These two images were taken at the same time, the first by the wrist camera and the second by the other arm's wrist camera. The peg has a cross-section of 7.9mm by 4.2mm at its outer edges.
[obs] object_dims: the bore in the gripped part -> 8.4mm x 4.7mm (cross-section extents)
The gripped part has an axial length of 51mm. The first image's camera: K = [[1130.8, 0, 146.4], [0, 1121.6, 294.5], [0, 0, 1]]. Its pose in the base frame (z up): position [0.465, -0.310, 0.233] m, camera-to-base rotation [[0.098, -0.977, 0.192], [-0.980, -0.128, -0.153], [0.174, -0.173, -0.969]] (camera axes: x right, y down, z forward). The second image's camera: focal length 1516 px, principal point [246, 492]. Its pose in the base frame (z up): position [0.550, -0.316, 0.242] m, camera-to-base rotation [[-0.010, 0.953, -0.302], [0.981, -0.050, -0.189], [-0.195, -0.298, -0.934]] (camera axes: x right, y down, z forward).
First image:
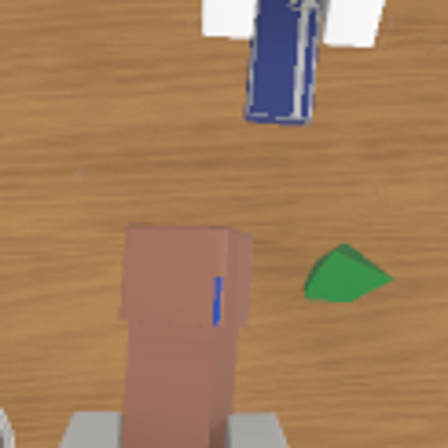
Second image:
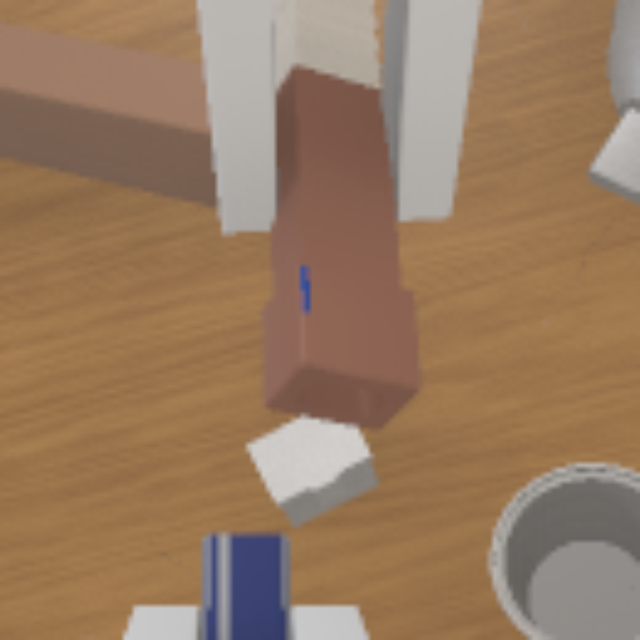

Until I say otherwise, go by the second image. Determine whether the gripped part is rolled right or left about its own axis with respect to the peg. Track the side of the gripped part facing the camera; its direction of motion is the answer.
right
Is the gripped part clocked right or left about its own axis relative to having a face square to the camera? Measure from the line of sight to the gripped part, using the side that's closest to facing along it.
right
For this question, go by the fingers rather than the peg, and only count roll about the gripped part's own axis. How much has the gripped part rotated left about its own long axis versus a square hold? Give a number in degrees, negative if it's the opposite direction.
-24
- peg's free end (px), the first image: [277, 120]
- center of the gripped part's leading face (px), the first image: [190, 229]
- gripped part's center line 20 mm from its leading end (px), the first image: [178, 402]
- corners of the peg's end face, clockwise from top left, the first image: [245, 113], [313, 119], [309, 126], [243, 121]
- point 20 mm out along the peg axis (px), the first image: [264, 289]
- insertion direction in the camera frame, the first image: [0.08, -0.99, 0.06]
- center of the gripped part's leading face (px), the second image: [342, 399]
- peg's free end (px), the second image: [246, 542]
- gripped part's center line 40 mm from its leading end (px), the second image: [325, 75]
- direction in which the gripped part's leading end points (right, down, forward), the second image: [0.02, 0.89, -0.45]
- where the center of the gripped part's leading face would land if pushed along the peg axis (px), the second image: [346, 535]
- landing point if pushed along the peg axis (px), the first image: [200, 111]
